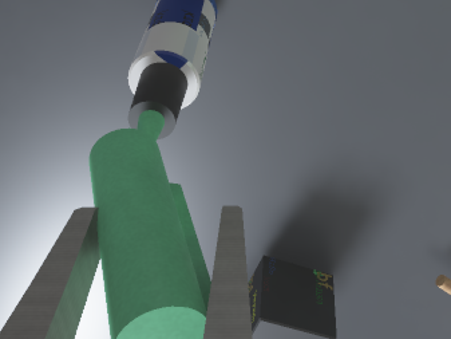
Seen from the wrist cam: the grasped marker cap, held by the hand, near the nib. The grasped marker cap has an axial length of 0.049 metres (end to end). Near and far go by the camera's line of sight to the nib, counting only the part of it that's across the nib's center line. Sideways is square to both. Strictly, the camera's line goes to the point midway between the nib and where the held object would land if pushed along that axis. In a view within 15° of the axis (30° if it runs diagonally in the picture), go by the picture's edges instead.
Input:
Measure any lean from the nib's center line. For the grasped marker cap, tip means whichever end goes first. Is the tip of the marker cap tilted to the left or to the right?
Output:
The tip is tilted to the left.
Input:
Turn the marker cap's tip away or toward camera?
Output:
toward
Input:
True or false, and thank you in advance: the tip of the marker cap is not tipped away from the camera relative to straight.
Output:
False
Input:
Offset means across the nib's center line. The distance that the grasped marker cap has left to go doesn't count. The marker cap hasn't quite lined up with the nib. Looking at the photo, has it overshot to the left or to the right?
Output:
It has overshot to the left.
